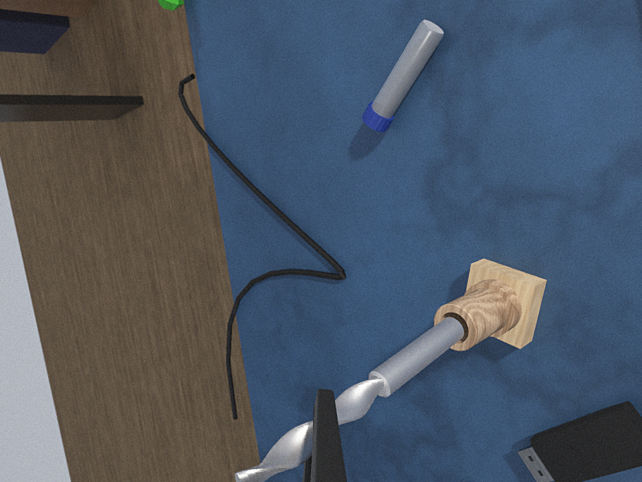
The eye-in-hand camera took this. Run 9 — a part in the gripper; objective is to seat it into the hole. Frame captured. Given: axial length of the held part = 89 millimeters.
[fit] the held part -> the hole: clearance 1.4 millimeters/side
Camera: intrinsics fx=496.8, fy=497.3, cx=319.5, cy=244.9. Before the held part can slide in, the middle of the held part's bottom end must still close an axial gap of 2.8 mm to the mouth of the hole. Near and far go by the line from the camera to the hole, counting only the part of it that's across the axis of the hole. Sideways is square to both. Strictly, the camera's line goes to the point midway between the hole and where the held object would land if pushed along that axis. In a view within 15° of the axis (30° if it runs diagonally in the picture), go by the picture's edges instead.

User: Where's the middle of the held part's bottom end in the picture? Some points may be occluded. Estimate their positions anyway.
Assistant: [454, 327]

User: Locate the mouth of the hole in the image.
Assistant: [454, 327]

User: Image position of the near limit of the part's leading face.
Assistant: [460, 324]

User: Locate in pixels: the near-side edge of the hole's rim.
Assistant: [465, 321]

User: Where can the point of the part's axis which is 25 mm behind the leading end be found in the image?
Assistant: [409, 361]

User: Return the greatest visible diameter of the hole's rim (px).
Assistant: 34 px

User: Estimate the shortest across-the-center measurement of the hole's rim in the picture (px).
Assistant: 26 px

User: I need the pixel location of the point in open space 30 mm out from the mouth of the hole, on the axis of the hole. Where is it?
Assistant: [401, 356]

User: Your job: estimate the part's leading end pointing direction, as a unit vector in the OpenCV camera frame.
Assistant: [0.73, -0.34, 0.59]

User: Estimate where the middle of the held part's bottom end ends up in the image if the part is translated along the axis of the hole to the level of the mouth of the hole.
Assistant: [458, 325]

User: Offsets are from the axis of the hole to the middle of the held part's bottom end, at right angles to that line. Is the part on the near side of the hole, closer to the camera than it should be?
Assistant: Yes

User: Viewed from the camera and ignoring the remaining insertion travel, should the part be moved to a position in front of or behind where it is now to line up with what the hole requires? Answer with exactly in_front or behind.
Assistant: behind

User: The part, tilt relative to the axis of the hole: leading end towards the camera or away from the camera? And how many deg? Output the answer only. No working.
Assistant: towards, 8°

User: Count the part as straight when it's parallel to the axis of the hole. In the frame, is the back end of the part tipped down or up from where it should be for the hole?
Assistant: down

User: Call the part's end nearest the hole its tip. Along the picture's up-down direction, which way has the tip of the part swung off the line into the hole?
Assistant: Upward
